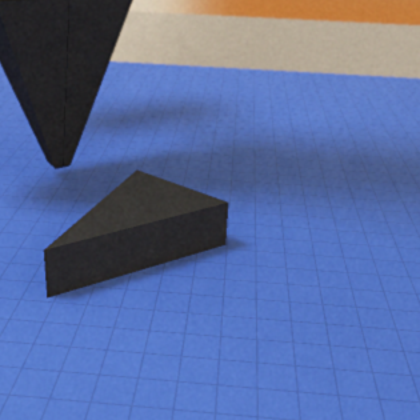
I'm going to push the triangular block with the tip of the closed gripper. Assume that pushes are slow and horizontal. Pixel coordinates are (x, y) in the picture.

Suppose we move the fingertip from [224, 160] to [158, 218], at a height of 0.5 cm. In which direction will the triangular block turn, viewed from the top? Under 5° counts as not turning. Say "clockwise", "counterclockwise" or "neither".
neither
